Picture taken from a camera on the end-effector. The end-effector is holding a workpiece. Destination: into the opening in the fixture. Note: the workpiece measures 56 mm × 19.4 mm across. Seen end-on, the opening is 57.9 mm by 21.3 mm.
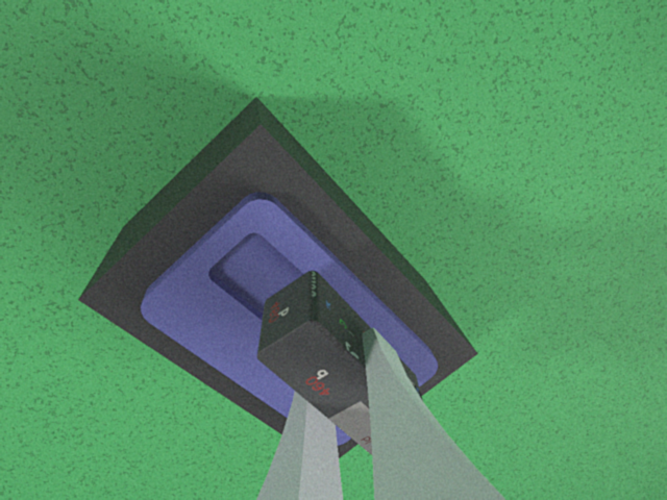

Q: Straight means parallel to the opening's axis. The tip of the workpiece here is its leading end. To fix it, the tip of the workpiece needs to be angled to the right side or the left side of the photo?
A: It needs to be angled to the left side.
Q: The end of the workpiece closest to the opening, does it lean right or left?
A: It leans right.
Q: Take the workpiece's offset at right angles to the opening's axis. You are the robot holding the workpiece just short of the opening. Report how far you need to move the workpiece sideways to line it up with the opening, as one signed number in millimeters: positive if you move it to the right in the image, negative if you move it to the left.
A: -13 mm
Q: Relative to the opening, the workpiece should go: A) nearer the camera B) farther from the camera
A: A
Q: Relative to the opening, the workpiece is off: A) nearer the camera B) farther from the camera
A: B
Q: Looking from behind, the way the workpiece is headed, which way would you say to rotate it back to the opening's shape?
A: Counterclockwise.
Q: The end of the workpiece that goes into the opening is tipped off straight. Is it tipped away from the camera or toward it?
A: toward
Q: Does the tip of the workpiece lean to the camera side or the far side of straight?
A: It leans to the camera side, by 4°.
